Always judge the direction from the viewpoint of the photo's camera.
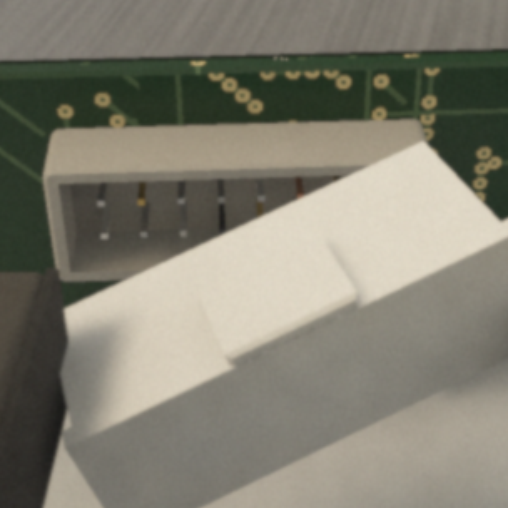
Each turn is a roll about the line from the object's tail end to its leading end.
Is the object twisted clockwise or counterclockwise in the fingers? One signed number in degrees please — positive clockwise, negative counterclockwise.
-20
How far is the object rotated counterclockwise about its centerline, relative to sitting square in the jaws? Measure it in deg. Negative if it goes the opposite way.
20
